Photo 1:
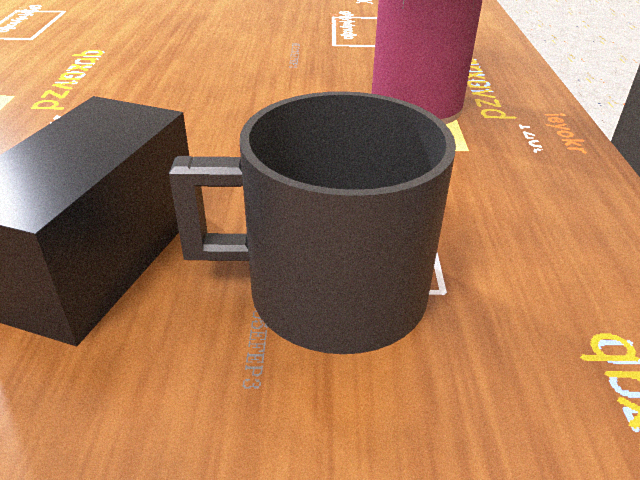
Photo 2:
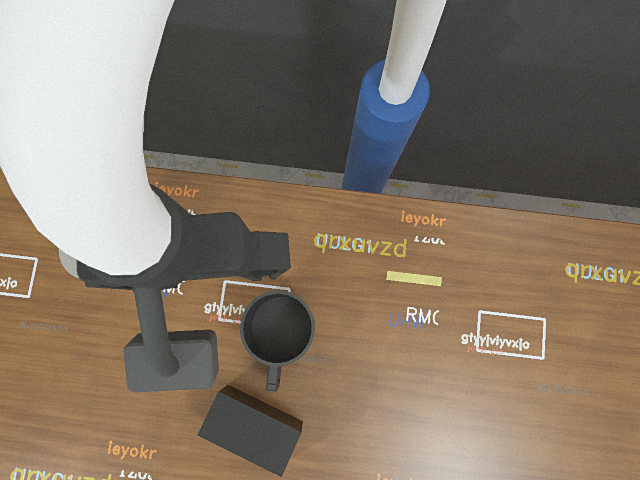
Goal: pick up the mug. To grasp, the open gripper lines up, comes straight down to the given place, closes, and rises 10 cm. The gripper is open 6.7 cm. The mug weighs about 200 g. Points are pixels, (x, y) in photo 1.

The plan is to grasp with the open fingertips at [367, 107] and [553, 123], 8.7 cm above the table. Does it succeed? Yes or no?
No
